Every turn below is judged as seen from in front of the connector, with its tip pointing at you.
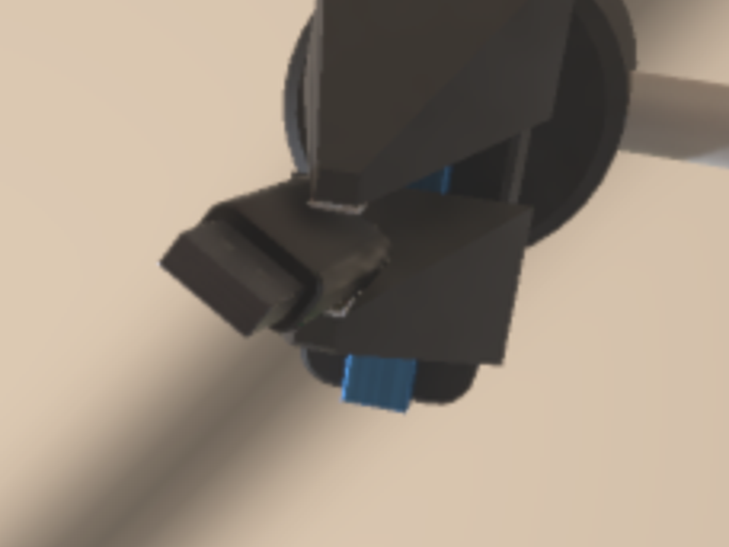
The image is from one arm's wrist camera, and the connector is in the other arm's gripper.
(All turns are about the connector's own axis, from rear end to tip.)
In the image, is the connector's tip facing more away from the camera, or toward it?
toward
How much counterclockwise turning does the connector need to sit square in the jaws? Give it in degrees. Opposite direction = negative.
29
